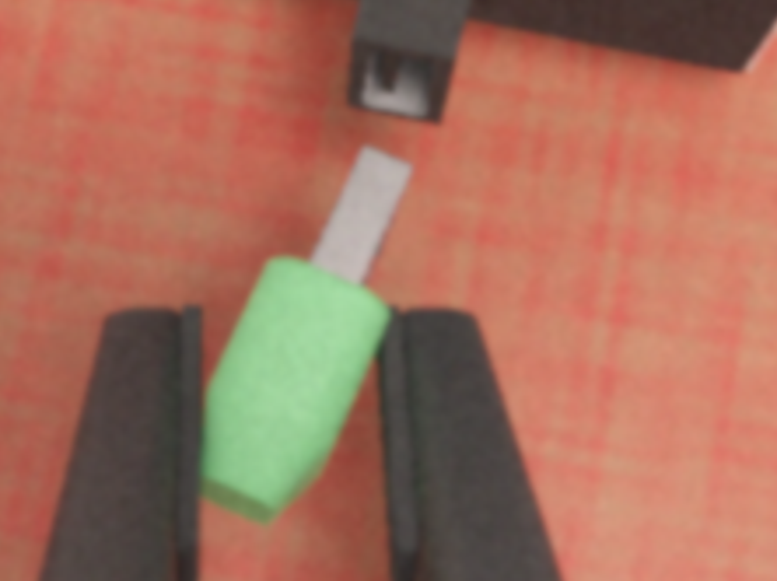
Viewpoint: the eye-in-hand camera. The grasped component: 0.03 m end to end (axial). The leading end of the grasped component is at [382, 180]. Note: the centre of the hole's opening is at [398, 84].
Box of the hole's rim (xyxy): [365, 50, 434, 116]
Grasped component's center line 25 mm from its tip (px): [260, 446]
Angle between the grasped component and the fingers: 33 degrees
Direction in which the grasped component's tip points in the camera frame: [0.41, -0.87, 0.28]
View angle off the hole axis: 69 degrees
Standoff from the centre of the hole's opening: 7.4 mm
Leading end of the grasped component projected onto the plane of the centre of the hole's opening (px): [400, 99]
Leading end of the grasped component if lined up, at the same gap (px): [380, 167]
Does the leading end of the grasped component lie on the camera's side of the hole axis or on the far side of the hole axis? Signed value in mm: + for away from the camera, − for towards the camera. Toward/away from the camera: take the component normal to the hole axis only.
3.3
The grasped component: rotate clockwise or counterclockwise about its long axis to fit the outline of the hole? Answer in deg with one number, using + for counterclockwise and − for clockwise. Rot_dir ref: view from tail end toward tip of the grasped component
2
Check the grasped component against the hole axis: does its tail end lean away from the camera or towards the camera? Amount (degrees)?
Towards, 4 degrees
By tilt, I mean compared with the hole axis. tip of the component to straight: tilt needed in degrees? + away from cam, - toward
-4°
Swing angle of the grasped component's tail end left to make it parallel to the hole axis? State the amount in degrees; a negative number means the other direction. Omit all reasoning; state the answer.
-11
